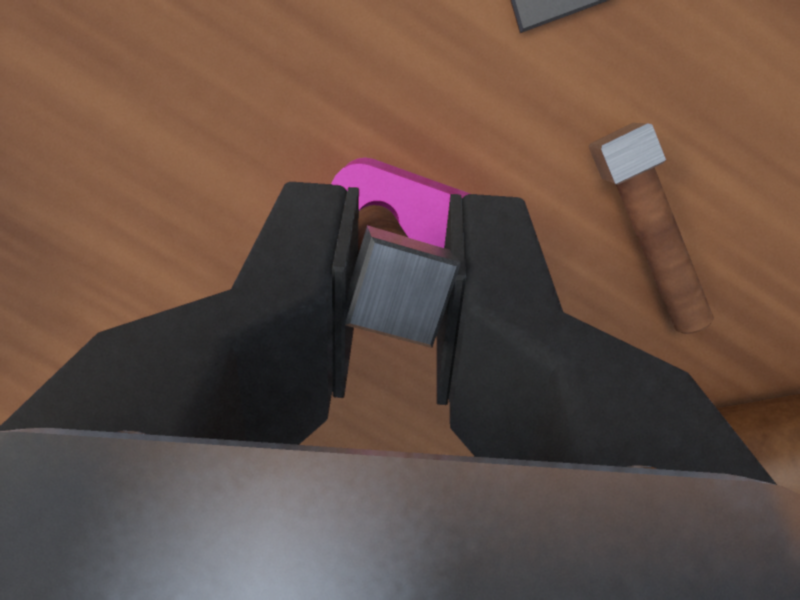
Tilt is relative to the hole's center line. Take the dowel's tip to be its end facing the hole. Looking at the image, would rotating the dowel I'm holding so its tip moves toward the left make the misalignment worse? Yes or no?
Yes

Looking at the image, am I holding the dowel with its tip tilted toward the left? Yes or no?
Yes

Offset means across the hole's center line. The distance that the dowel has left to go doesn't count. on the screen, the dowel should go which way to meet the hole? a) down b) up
a

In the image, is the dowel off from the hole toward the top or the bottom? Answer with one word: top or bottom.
top
